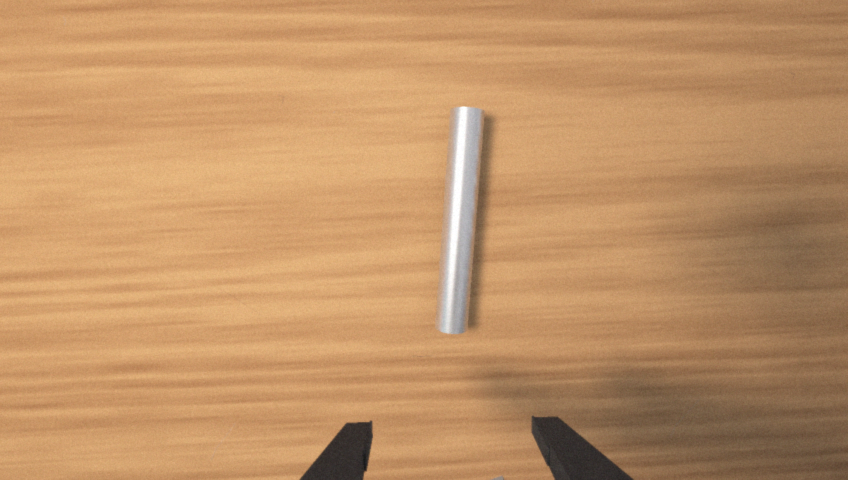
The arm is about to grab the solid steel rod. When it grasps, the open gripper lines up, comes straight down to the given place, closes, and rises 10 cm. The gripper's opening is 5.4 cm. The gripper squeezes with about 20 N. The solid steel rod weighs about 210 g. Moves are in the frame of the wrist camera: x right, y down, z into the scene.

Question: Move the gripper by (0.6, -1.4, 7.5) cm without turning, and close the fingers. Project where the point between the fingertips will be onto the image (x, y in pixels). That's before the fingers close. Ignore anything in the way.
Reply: (454, 334)

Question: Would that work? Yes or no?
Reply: No
